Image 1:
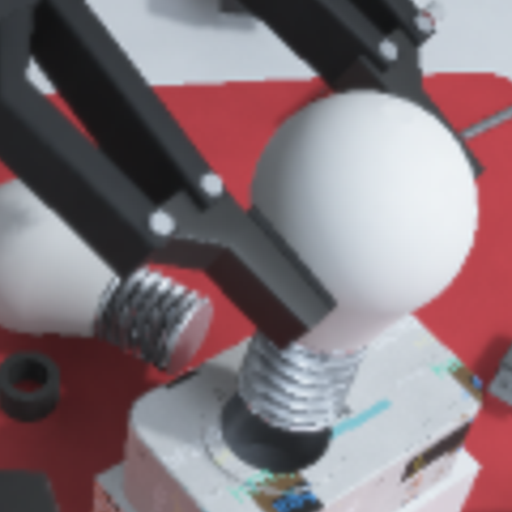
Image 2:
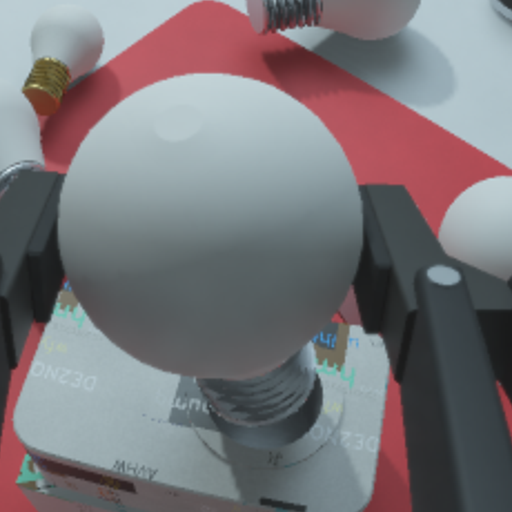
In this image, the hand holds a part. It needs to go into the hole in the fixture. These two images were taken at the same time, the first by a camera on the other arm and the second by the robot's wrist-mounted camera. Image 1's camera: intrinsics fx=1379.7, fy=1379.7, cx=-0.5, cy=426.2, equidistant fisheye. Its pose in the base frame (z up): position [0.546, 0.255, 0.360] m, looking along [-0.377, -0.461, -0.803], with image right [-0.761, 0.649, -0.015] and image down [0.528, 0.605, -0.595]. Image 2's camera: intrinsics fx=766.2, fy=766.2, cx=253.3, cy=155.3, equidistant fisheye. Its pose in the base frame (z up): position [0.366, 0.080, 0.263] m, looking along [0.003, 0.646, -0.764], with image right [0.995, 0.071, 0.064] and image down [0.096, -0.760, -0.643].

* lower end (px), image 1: (288, 394)
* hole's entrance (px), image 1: (276, 426)
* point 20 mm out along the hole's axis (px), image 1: (288, 374)
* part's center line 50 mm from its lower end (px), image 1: (354, 227)
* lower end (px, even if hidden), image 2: (257, 375)
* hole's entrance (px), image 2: (264, 393)
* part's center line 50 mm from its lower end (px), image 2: (216, 246)
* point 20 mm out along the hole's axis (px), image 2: (271, 356)
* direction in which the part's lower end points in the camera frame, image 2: [0.14, 0.66, 0.74]
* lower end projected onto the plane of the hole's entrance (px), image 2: (254, 393)
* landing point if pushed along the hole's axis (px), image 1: (281, 421)
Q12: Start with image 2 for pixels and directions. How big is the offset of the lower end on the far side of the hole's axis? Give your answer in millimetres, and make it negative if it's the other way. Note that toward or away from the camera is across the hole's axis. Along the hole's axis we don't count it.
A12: -0.4
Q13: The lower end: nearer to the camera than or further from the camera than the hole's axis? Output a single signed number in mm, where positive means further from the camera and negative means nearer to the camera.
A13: -0.4
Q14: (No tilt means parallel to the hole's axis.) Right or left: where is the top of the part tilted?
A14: left
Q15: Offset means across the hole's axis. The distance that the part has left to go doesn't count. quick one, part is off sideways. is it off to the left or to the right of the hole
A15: to the left
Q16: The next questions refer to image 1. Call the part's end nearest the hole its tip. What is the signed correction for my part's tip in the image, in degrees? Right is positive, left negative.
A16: 7°
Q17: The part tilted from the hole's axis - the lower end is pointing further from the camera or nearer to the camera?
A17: nearer
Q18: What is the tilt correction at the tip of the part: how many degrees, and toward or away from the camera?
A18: 10° away from the camera
